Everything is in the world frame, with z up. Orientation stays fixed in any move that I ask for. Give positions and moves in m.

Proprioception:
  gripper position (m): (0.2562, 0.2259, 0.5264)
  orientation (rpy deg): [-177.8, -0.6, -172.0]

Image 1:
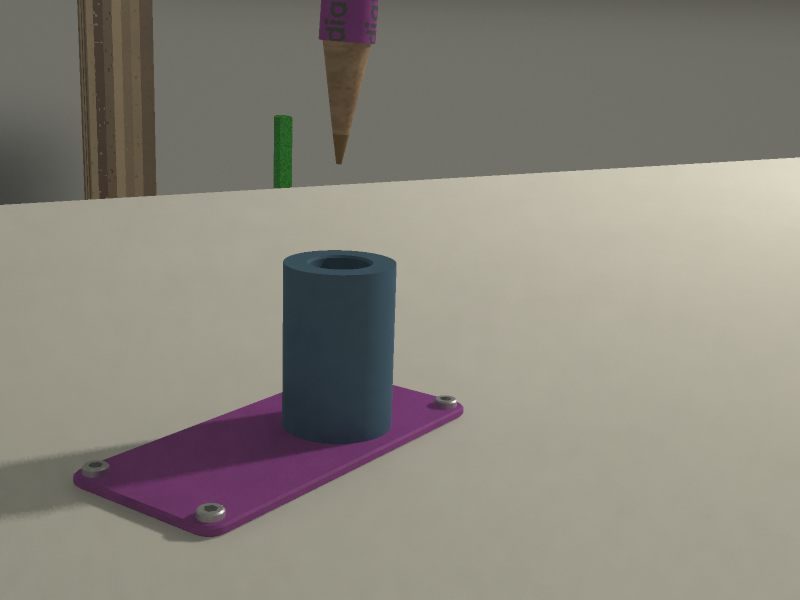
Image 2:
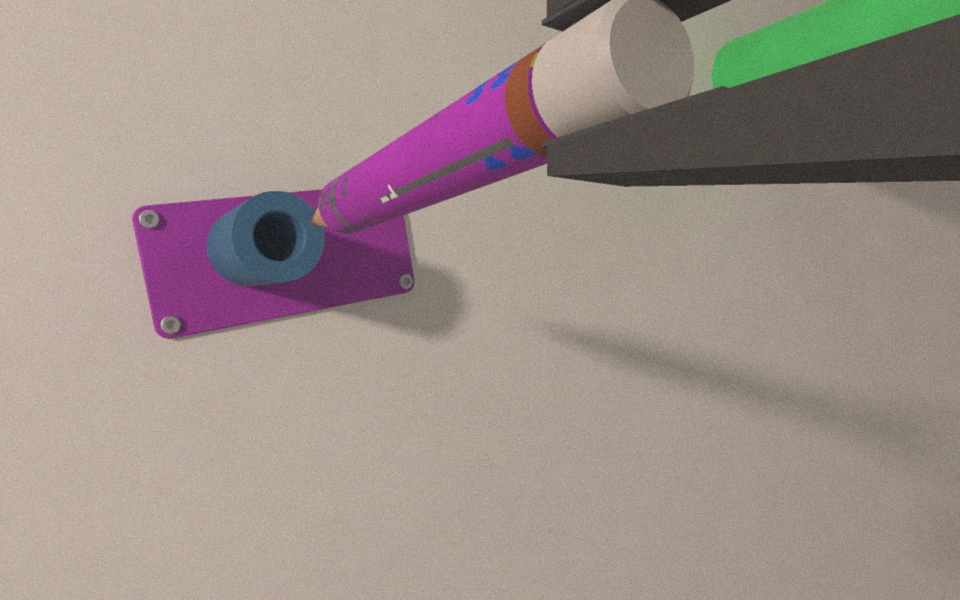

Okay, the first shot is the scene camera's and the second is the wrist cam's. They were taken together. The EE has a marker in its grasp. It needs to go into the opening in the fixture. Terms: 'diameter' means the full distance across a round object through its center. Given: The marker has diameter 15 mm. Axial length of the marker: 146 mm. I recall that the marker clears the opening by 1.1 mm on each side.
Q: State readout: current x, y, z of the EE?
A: (0.2562, 0.2259, 0.5264)
